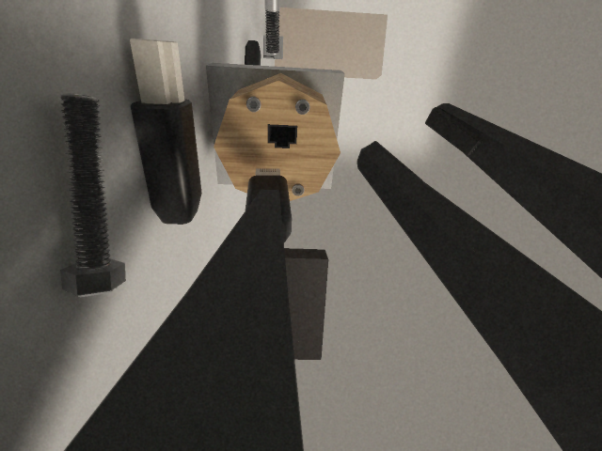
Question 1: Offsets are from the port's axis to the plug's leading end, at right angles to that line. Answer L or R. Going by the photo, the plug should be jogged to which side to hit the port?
R
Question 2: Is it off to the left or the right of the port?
left
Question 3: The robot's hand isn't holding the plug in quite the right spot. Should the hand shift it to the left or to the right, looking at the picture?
It should shift it to the right.
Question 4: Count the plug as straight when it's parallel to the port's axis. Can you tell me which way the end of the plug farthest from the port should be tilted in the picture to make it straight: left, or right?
Left
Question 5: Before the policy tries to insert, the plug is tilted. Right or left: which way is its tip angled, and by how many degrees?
Left, 4 degrees
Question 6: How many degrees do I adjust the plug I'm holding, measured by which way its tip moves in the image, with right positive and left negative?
4°
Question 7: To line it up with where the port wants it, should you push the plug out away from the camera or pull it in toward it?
Pull in
